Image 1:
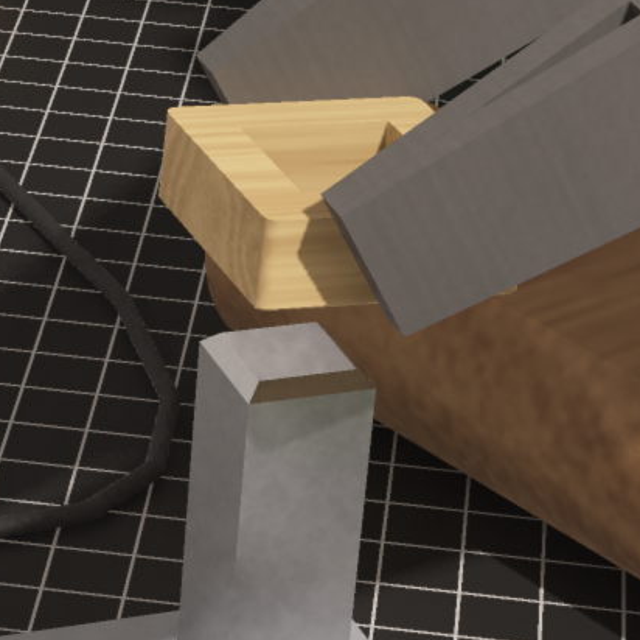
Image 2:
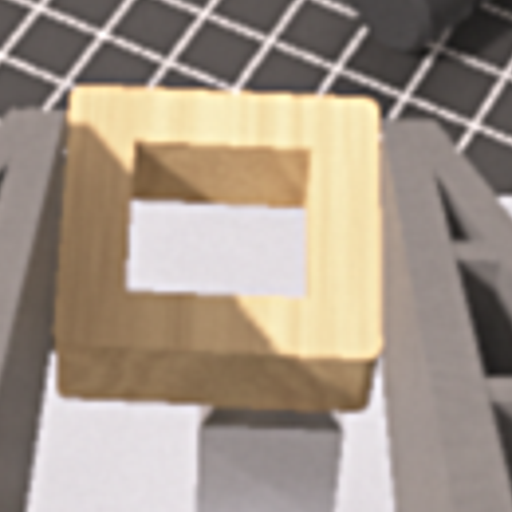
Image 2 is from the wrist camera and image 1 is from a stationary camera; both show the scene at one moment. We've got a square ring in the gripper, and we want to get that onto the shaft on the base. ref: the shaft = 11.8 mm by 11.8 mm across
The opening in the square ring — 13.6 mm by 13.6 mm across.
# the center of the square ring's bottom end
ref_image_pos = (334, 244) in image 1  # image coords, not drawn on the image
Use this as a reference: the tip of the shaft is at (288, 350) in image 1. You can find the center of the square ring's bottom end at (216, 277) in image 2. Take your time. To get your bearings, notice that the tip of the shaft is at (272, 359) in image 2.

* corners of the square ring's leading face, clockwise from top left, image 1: (154, 195), (405, 181), (521, 295), (256, 313)
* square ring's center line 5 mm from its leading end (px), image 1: (341, 189)
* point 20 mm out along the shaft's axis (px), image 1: (307, 139)
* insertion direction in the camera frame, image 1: [-0.06, 0.86, 0.50]
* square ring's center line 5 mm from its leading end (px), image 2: (219, 240)
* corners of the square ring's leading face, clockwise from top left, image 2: (72, 147), (367, 161), (370, 416), (53, 401)
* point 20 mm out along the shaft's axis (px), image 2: (284, 207)
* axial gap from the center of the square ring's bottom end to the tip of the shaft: 12.5 mm
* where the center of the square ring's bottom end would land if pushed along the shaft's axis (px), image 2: (212, 368)
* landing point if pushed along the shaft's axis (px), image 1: (321, 375)
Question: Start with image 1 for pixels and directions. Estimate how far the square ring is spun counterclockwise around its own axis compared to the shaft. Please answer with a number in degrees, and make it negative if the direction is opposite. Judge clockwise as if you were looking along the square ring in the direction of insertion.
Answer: 0
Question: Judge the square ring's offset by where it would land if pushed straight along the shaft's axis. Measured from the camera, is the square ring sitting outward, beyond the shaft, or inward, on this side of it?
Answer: Inward
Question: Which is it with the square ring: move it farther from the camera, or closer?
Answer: Move it farther from the camera, 4.0 mm.
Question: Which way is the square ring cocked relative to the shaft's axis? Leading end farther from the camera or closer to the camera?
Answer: closer
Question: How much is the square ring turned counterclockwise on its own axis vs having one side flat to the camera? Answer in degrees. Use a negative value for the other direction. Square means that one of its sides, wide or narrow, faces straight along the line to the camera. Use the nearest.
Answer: 26
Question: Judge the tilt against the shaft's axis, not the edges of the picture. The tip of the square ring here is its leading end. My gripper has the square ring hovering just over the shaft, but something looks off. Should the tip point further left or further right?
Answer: Further right.
